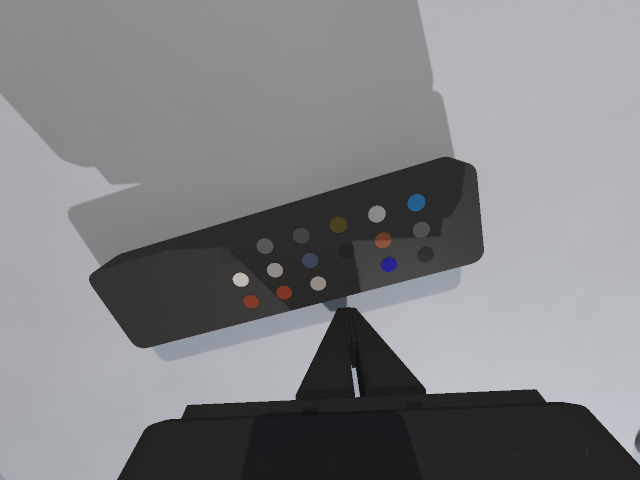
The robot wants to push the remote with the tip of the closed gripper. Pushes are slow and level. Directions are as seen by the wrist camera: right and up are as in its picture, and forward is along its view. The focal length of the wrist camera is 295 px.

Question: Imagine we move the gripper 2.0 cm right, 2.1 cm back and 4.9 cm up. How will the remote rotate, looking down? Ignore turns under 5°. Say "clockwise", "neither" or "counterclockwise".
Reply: counterclockwise
